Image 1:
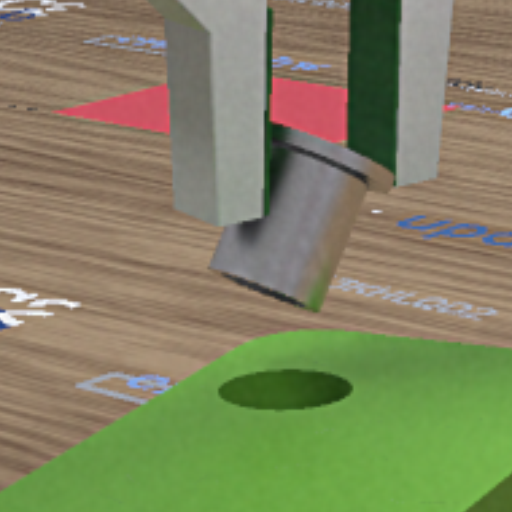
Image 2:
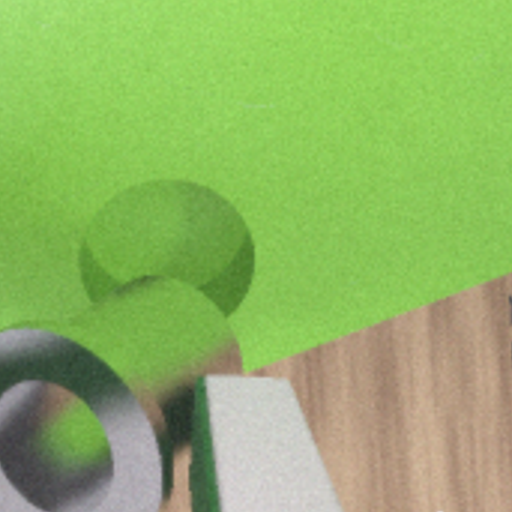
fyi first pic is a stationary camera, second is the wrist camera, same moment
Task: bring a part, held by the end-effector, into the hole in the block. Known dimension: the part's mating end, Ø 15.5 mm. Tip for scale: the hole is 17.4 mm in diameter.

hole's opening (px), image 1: x=285, y=389
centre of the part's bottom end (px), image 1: x=263, y=290
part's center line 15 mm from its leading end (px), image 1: x=306, y=182
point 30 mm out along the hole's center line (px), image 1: x=278, y=162
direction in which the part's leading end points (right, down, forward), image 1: [-0.37, 0.92, -0.13]
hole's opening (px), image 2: x=167, y=261
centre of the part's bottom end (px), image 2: x=168, y=355
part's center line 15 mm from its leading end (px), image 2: x=81, y=424
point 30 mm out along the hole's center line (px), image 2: x=175, y=413
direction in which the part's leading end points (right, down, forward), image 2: [0.48, -0.20, 0.85]
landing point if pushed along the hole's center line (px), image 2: x=165, y=296
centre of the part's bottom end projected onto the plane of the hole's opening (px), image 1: x=266, y=383
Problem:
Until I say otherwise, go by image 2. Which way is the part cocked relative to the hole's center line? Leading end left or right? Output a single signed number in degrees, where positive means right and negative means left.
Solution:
30
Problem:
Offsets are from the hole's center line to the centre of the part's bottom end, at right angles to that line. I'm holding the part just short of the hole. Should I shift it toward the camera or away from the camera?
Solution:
I should shift it toward the camera.
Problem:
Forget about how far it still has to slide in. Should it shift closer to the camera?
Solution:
Yes
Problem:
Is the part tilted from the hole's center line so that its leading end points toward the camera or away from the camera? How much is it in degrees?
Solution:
away, 3°
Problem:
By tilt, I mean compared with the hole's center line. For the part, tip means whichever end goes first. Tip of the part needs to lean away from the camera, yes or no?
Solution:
No
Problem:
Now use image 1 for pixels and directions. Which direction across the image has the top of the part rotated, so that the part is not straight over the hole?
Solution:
Right
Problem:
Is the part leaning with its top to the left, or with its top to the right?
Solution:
Top to the right
